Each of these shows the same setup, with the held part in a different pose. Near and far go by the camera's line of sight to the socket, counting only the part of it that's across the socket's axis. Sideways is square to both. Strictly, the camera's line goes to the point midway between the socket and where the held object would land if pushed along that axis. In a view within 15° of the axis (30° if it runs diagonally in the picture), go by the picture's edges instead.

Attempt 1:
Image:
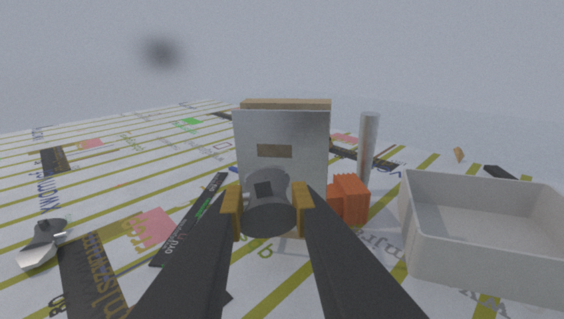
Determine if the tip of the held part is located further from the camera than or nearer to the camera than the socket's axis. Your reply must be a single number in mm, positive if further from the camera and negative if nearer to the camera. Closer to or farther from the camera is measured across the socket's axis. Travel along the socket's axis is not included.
2.3
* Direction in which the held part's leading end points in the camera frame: [-0.07, -0.32, 0.94]

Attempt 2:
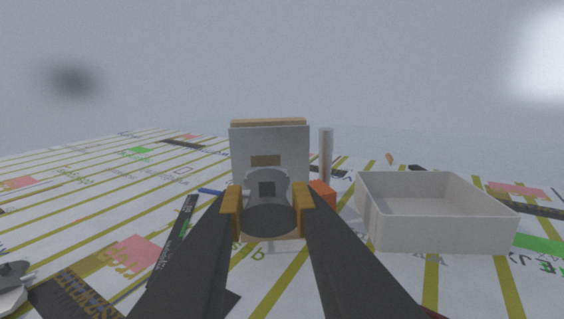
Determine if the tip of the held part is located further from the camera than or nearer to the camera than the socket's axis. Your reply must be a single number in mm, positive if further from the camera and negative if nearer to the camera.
-14.5
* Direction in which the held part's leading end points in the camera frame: [-0.07, -0.32, 0.94]

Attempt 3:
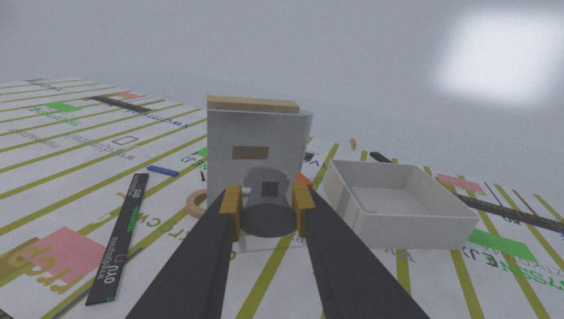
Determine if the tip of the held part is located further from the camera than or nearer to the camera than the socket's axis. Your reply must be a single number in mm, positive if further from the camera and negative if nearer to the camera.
2.6
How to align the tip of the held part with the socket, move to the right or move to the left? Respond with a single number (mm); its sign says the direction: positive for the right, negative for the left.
-6.7
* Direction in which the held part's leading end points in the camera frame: [-0.07, -0.32, 0.94]

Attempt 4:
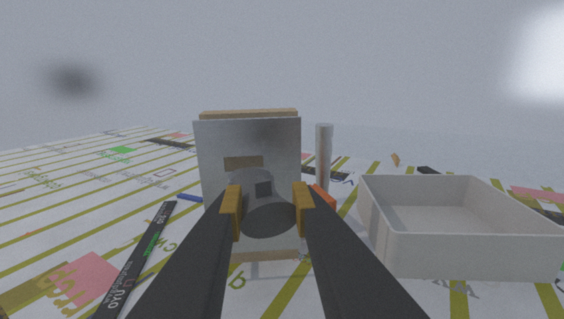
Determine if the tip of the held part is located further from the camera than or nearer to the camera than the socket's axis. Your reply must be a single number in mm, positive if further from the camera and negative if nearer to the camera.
1.1
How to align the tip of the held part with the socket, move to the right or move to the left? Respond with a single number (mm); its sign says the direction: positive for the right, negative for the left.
-1.6
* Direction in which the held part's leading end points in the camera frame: [-0.32, -0.31, 0.90]

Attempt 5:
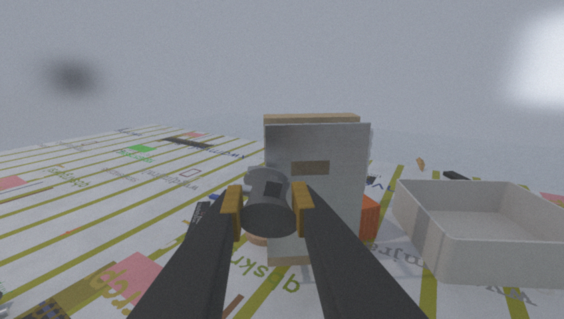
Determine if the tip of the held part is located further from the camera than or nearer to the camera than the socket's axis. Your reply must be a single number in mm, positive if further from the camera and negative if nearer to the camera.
-9.6
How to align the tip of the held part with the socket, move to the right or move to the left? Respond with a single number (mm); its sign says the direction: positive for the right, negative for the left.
29.1
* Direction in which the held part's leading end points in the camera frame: [-0.07, -0.32, 0.94]

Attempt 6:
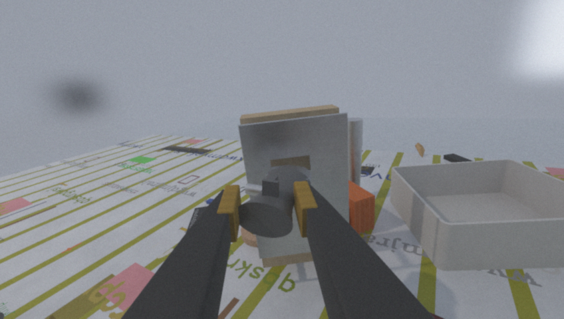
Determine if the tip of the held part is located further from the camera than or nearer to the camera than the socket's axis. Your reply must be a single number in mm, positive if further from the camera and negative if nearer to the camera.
1.2
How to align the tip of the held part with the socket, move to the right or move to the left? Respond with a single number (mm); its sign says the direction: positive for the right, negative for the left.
-2.7
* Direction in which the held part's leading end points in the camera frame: [0.29, -0.33, 0.90]

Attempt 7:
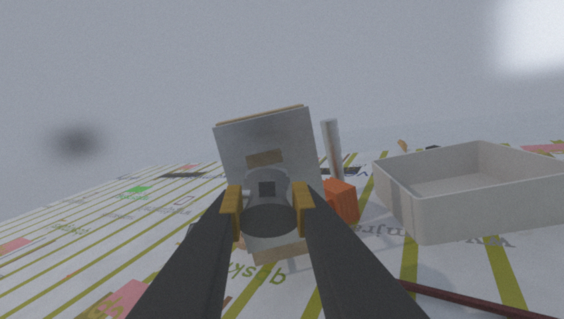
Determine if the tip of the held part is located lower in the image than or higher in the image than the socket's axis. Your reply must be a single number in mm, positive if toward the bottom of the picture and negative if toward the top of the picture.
2.0
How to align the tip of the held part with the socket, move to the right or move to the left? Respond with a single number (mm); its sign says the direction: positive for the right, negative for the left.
-0.4
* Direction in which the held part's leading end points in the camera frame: [-0.07, -0.32, 0.94]
